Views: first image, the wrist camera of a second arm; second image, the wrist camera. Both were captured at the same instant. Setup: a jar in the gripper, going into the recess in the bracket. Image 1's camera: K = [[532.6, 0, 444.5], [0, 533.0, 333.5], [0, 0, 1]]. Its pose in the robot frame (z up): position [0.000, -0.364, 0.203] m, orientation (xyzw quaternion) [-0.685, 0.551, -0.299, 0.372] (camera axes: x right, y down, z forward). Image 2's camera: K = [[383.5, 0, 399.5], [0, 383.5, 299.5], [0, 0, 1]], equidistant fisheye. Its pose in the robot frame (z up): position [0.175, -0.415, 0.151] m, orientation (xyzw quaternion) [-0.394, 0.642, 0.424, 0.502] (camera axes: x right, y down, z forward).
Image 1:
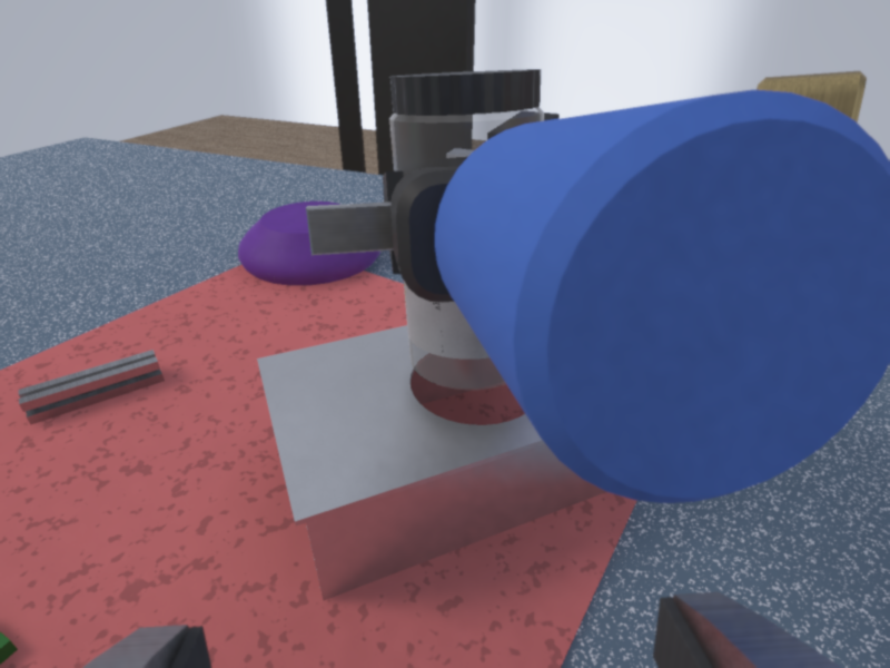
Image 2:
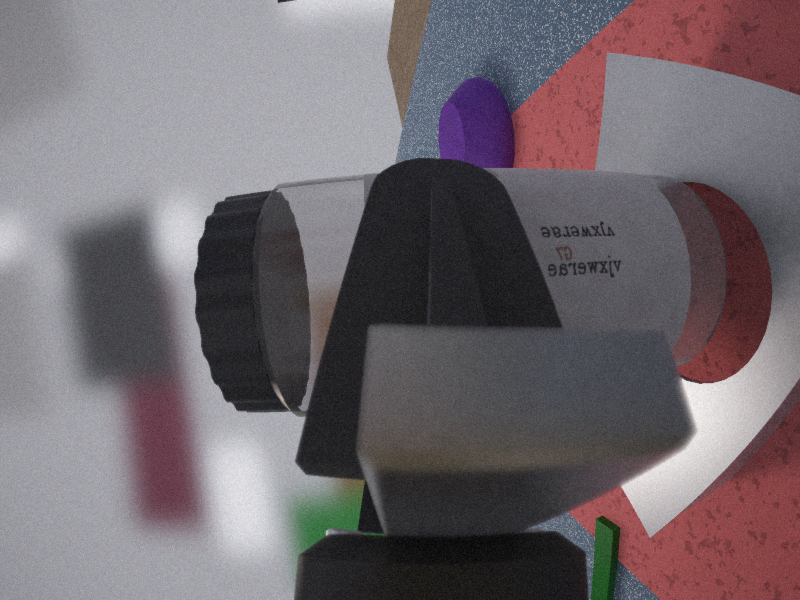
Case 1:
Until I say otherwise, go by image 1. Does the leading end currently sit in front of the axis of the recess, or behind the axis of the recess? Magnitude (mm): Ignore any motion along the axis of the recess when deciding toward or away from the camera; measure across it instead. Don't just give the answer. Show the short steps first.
Image 1: leading end at (472, 358), recess at (476, 379)
Image 2: leading end at (661, 271), recess at (688, 284)
Let g be the gap along the axis, d the offset away from image 1's camera, and s the offset to the right in image 1
s ≈ -2.3 mm
In image 1 it looks 9.3 mm out along the axis: 0.79 g + 0.61 d = 9.3
In image 2 it looks -5.7 mm across the axis (down is positive): -0.94 d - 0.35 s = -5.7
Solving: g = 6.4 mm, d = 6.9 mm
Answer: 6.9 mm behind
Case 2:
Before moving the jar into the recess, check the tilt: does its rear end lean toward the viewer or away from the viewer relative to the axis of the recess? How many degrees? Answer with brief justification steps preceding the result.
If it were straight, the jar would be seen about 54° from end-on
It's seen about 60° from end-on
Its rear end leans 60 - 54 = 6° away from the viewer, so its leading end points toward the viewer
Answer: 6 degrees away
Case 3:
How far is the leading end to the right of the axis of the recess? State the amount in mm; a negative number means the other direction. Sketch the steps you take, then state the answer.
Leading end at (472, 358), recess at (476, 379)
Gap along the axis ≈ 6.4 mm
Pushed straight in, it lands at (472, 369)
Its miss has a component of 5.1 px to the left
Scale that way ≈ 2.16 px/mm
Offset = 5.1 / 2.16 = 2.4 mm
Answer: -2.4
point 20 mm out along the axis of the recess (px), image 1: (478, 342)
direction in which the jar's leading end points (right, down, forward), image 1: [0.05, 0.89, 0.45]
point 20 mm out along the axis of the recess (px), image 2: (645, 294)
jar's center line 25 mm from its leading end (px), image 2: (596, 276)
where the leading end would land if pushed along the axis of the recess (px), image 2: (674, 269)
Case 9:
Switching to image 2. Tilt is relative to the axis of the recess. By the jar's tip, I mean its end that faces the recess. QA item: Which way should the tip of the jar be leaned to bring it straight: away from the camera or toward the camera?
The tip should be leaned 5° away from the camera.
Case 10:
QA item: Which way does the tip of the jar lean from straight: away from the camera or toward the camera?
The tip leans 5° toward the camera.
